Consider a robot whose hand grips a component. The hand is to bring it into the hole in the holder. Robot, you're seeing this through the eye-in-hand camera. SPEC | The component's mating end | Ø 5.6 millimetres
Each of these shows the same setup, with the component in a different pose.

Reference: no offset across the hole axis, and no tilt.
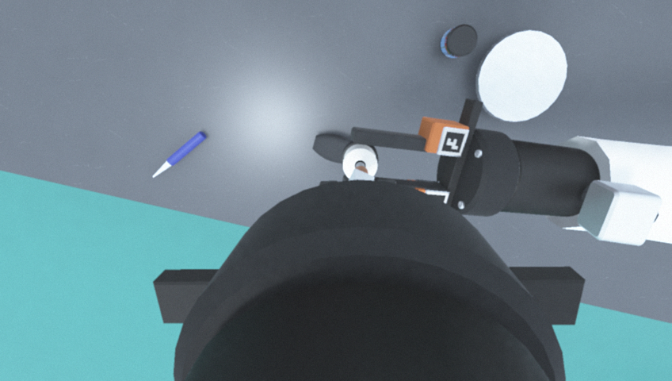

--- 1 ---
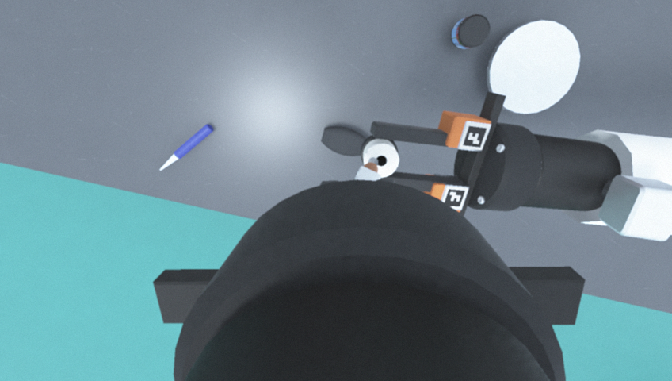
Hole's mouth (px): [381, 160]

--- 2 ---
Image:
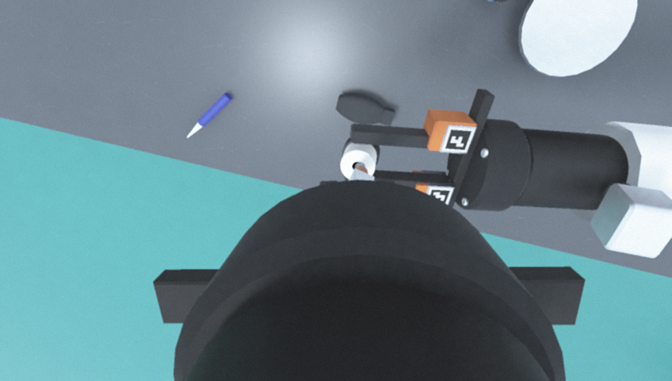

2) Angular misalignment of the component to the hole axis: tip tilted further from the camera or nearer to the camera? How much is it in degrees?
13° further
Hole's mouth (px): [357, 166]

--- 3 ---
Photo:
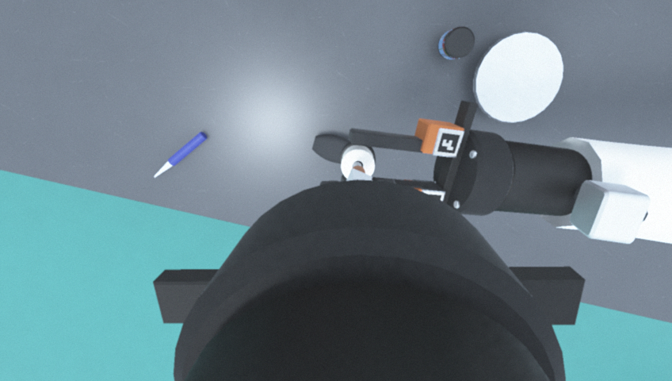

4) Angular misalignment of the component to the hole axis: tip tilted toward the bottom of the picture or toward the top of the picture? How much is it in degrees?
0°
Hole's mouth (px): [357, 166]

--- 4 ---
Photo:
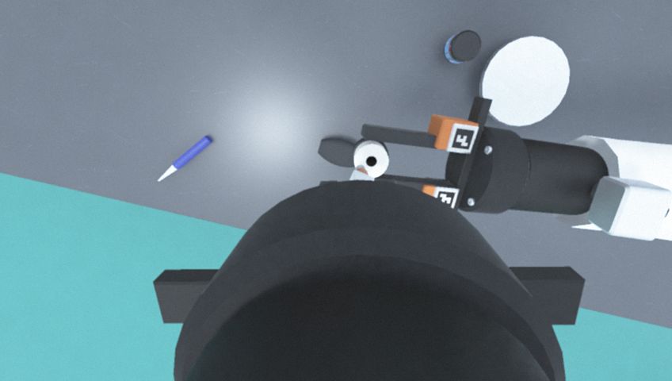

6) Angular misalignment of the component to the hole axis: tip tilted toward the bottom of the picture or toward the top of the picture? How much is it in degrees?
0°
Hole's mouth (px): [371, 161]
